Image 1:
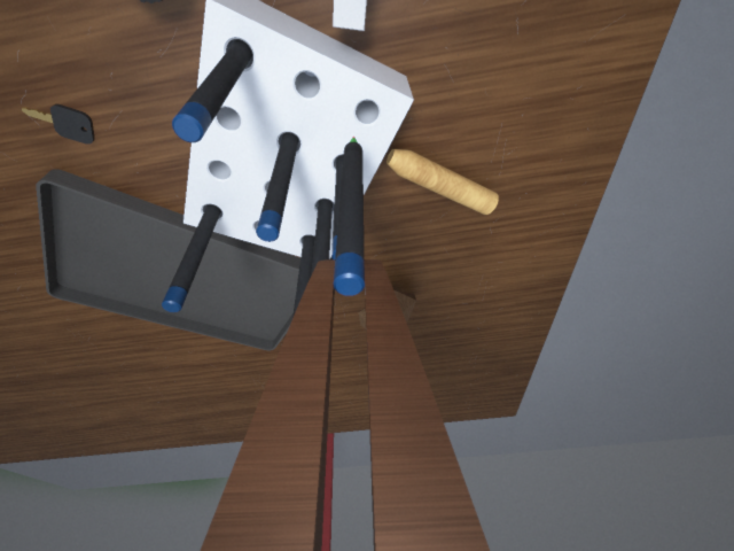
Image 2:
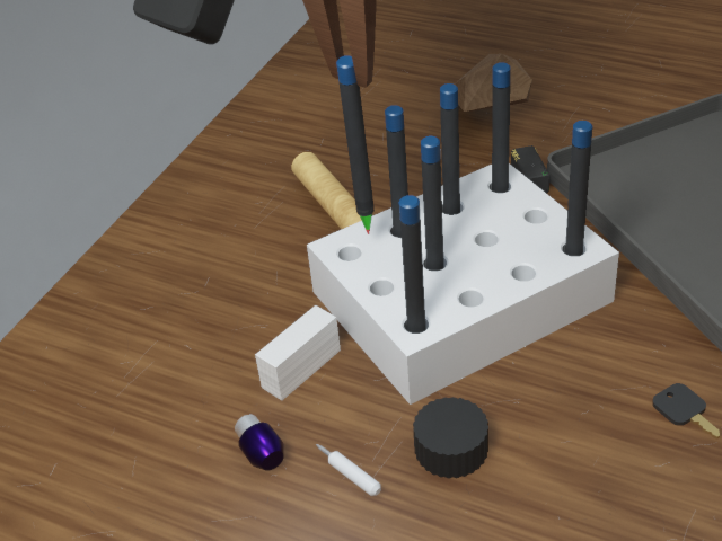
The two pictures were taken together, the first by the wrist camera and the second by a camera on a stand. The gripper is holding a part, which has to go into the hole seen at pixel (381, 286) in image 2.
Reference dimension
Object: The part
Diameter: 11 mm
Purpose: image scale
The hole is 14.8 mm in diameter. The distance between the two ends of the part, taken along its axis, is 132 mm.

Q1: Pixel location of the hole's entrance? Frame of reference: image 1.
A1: [307, 85]

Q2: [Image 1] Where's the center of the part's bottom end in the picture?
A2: [353, 137]

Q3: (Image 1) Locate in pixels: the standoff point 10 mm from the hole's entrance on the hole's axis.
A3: [305, 92]

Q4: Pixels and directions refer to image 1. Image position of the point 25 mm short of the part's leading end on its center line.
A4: [353, 154]

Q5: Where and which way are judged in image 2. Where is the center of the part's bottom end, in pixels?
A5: [368, 233]

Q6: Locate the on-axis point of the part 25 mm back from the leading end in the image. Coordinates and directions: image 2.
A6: [364, 204]

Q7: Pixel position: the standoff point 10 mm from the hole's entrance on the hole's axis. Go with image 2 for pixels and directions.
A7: [380, 274]

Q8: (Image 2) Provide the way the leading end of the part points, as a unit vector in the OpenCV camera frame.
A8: [0.10, 0.69, 0.71]

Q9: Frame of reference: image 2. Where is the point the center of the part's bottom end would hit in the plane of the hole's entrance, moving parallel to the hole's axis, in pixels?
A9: [369, 248]

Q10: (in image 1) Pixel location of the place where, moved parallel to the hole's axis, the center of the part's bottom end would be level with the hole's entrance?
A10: [353, 128]

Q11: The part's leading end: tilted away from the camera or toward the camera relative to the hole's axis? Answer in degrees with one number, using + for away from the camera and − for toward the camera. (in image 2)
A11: 3.8

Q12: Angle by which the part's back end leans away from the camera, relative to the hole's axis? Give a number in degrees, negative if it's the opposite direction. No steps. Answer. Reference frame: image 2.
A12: -3.8

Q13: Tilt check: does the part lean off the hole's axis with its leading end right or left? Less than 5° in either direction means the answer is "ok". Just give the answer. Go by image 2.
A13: ok

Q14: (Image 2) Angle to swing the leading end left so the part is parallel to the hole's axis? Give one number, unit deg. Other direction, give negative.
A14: 1.5

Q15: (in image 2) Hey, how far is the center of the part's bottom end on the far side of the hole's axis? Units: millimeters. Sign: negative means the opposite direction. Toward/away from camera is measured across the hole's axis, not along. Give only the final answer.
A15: 36.7

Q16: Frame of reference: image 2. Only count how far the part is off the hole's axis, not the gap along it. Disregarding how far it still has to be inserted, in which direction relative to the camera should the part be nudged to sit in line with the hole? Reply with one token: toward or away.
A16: toward
